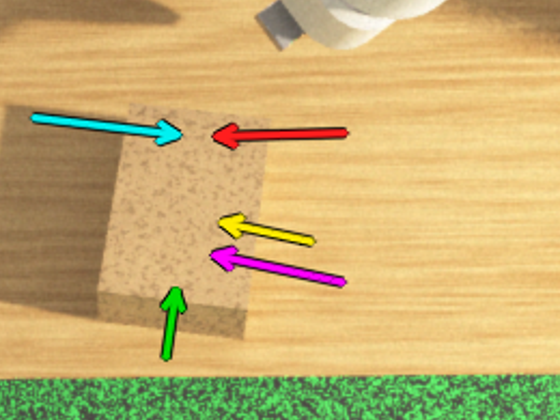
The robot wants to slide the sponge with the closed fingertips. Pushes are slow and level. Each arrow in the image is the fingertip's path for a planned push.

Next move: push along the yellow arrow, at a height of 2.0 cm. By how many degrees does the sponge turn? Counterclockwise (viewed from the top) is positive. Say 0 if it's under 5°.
0

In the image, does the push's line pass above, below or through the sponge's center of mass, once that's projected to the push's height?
Through it

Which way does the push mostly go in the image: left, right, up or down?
left

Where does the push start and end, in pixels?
From (311, 241) to (222, 222)
